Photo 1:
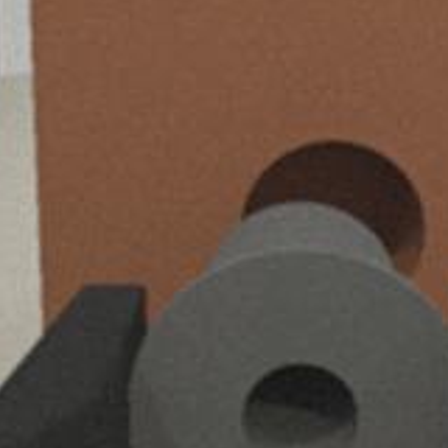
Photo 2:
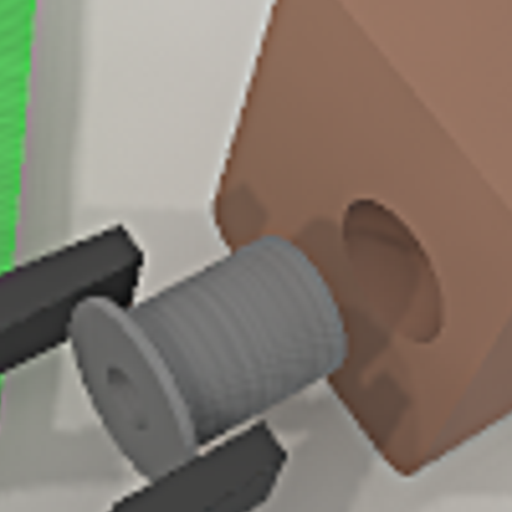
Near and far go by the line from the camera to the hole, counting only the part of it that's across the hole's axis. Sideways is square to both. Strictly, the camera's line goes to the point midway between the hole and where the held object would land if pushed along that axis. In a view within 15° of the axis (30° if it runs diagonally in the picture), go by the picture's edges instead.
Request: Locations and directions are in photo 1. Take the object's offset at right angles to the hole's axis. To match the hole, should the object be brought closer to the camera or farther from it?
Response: Closer

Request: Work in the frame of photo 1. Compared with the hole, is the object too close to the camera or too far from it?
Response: Too far

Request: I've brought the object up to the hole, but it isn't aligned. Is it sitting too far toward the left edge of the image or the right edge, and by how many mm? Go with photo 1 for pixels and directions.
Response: The left edge, 4.6 mm
